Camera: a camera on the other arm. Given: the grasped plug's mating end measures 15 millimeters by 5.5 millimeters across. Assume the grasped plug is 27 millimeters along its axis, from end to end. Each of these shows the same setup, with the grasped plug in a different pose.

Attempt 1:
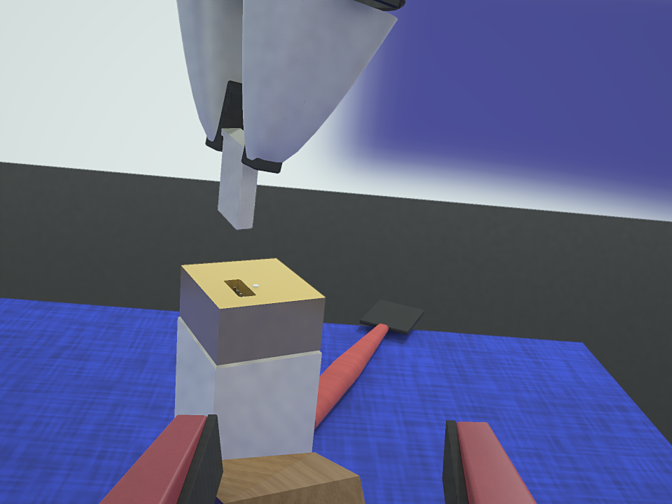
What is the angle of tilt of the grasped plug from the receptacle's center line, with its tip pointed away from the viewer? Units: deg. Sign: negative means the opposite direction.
+9
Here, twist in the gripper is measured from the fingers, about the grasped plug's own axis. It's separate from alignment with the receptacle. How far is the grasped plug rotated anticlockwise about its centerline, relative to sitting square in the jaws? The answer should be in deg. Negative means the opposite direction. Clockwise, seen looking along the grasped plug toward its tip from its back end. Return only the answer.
0
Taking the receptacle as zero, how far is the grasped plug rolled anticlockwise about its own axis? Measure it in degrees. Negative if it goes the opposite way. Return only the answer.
+3
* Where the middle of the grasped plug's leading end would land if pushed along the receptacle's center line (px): (230, 300)

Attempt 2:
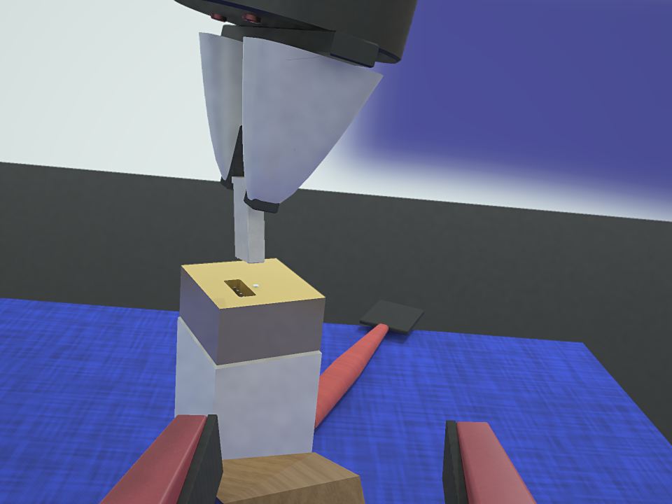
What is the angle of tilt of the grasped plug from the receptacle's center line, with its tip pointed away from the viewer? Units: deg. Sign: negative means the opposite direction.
-10
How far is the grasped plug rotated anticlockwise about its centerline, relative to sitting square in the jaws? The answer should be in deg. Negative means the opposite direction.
0
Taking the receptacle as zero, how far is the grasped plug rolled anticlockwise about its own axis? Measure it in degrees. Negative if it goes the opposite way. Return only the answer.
-4
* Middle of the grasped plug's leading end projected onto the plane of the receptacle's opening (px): (247, 295)

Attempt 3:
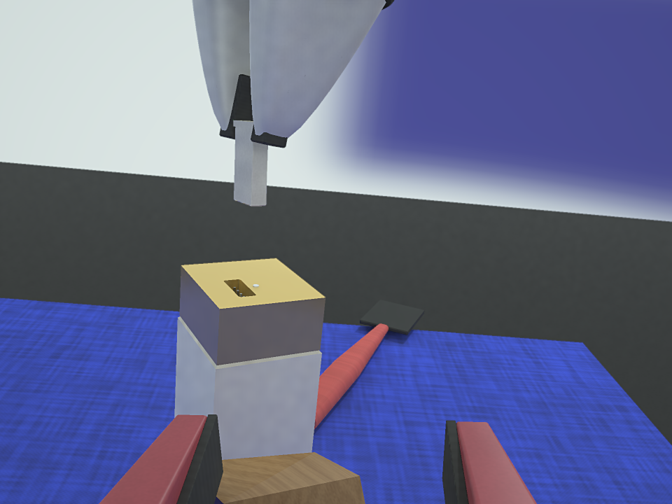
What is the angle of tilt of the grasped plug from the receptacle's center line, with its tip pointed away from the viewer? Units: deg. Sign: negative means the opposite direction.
-6
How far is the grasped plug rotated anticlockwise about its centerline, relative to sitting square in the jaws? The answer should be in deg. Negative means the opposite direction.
0
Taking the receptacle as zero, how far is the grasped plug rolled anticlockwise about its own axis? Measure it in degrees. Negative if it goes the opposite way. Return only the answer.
+1
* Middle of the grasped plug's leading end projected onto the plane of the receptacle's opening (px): (244, 283)

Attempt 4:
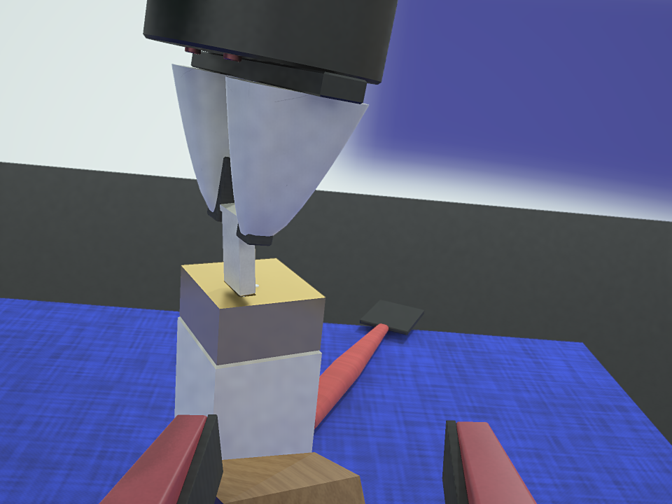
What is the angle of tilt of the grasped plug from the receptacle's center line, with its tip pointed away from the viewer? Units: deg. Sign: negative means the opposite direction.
+1
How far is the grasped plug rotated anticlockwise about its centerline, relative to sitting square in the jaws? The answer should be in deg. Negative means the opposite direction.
0
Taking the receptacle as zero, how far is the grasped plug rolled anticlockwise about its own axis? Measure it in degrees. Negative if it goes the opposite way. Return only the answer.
+1
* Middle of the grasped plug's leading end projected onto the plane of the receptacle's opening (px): (239, 293)

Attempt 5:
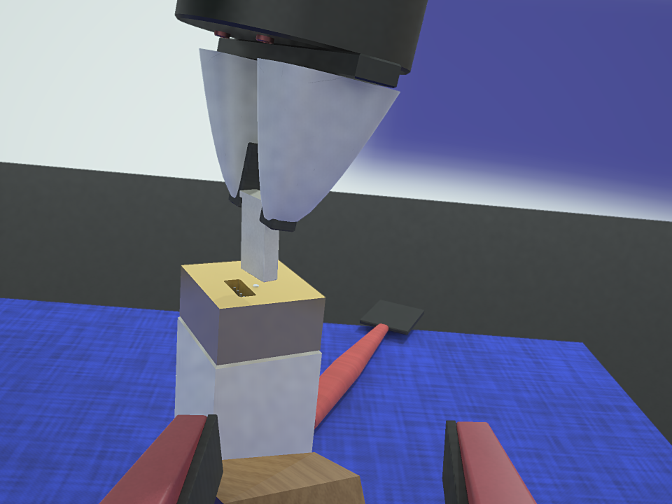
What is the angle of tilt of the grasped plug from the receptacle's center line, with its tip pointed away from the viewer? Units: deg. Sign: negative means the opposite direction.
0
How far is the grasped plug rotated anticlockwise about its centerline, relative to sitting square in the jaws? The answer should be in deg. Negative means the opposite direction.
+8
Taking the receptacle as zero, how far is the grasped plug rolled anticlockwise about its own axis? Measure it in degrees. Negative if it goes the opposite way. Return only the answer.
+8
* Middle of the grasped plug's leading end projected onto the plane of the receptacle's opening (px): (257, 295)

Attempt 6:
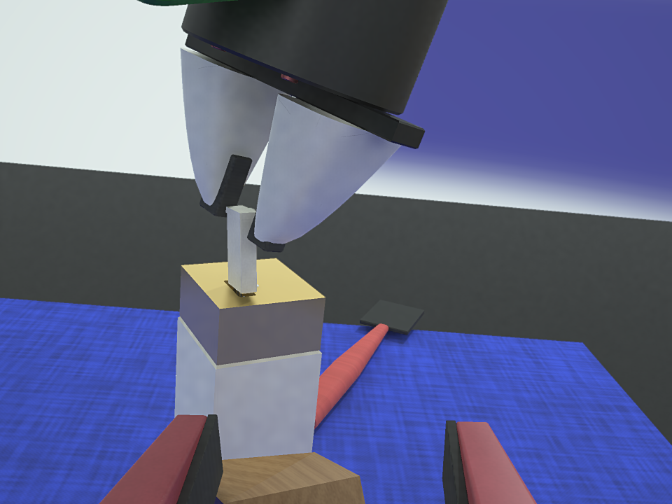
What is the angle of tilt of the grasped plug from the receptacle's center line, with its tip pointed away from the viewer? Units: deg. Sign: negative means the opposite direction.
-7
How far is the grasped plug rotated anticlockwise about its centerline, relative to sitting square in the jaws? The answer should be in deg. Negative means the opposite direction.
-20
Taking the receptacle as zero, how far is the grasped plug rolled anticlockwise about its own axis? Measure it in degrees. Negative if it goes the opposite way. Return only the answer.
-4
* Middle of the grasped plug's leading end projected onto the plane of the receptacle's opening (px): (242, 291)

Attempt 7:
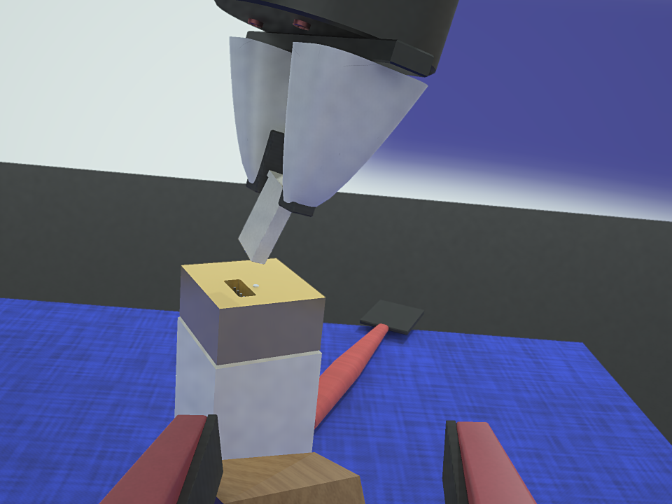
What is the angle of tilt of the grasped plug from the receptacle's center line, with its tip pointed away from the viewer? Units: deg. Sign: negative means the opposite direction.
+6
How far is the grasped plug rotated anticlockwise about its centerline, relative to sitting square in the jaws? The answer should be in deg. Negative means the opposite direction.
+1
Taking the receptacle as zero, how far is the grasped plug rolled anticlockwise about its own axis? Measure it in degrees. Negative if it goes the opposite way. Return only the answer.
-1
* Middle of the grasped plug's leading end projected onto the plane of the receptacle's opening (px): (248, 287)
